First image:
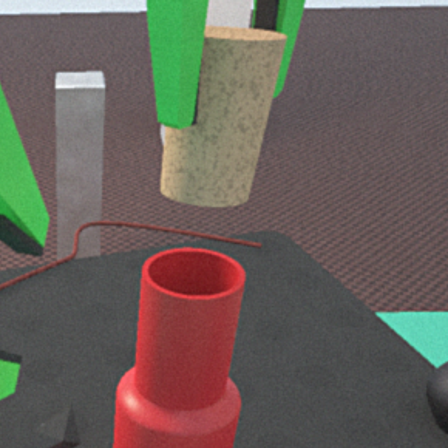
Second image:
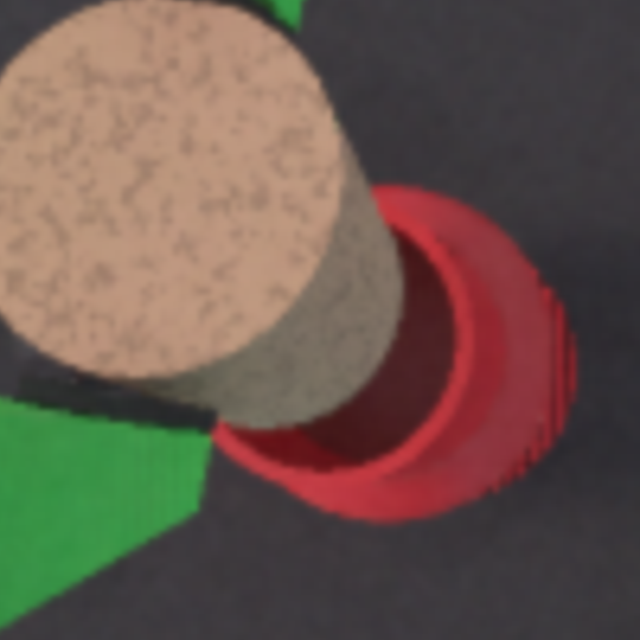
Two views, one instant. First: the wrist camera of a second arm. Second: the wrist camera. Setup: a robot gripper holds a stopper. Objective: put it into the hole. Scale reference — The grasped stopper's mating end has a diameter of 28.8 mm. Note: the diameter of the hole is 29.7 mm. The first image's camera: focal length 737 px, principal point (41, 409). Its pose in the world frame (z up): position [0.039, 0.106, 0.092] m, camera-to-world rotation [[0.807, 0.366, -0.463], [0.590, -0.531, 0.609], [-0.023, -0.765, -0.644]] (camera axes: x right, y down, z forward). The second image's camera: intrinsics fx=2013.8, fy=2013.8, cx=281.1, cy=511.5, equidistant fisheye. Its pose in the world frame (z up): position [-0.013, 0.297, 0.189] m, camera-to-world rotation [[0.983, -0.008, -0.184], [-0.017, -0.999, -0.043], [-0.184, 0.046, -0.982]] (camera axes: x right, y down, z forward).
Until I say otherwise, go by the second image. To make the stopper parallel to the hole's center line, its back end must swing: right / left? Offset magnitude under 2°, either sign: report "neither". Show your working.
Tip at (266, 292)
30 mm back along its center line: (191, 223)
If it were straight, that would be at (197, 270)
The difference has a component of 6.5 px left
At about 11.67 px/mm, that's 6.5 / 11.67 = 0.6 mm
Its back end leans asin(0.6 / 30) = 1° that way, so its tip points right
Answer: neither

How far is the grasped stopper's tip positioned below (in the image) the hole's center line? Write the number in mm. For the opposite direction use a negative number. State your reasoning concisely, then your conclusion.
Tip at (266, 292), hole at (323, 338)
Gap along the axis ≈ 25.7 mm
Pushed straight in, it lands at (310, 306)
Its miss has a component of 31.8 px up in the image
Scale that way ≈ 9.04 px/mm
Offset = 31.8 / 9.04 = 3.5 mm
Answer: -3.5

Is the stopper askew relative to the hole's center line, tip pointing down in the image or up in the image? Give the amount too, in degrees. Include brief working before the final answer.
Tip at (266, 292)
30 mm back along its center line: (191, 223)
If it were straight, that would be at (197, 270)
The difference has a component of 47.3 px up in the image
At about 11.91 px/mm, that's 47.3 / 11.91 = 4.0 mm
Its back end leans asin(4.0 / 30) = 8° that way, so its tip points down in the image
Answer: Down, 8°
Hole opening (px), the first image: (193, 272)
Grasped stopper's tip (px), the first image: (203, 192)
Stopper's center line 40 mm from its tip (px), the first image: (227, 50)
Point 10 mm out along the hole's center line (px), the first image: (196, 244)
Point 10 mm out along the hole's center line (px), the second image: (307, 334)
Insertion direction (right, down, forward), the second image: [0.18, -0.05, 0.98]
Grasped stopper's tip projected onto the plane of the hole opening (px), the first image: (194, 266)

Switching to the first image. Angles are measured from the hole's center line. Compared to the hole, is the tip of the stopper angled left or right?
Left.

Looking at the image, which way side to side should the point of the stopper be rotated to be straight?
Right
